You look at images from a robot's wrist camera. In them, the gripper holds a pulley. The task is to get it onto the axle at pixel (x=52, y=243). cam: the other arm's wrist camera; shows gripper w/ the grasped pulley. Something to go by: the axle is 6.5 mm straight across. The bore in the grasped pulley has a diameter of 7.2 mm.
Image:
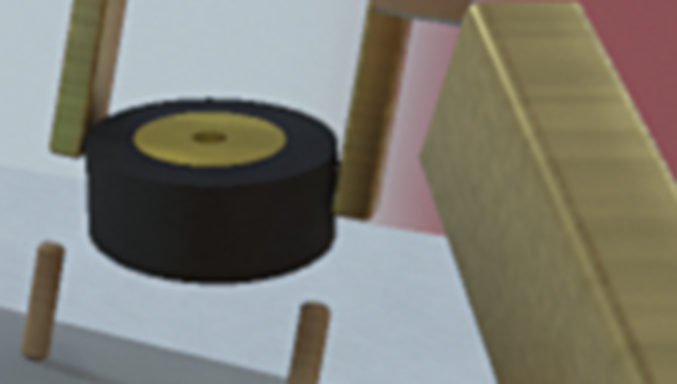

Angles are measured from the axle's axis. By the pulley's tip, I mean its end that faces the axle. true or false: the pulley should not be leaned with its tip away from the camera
true
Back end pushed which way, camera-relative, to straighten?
Away from the camera.
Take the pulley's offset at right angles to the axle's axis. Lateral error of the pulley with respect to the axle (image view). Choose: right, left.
Right
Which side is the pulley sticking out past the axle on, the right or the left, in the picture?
right
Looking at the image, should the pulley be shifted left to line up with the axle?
Yes
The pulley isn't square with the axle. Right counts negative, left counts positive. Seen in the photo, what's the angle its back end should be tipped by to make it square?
-10°
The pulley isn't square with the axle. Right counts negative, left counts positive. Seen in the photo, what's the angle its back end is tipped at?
10°
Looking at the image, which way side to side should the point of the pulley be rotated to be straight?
Left
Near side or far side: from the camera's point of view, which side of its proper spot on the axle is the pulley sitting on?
Near side
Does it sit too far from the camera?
No.
